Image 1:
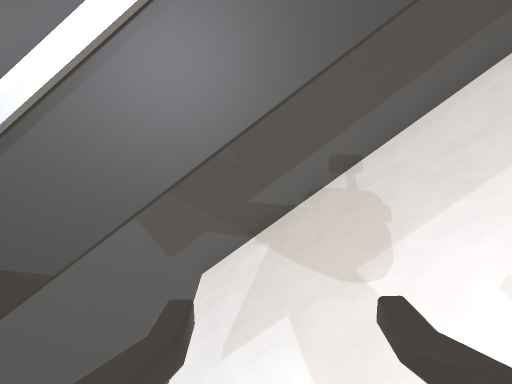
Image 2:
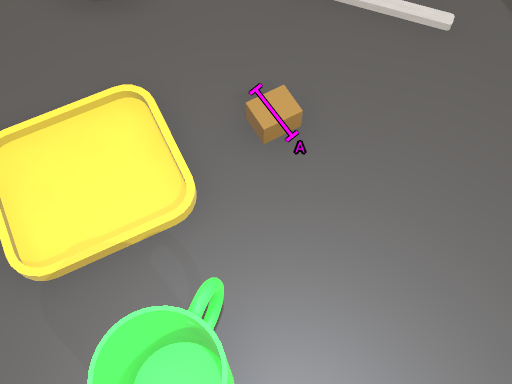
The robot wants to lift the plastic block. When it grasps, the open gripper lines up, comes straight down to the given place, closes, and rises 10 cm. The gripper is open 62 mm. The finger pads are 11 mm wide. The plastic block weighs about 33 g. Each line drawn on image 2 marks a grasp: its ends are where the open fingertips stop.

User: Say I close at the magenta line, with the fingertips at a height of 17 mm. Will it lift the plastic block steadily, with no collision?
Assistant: Yes.
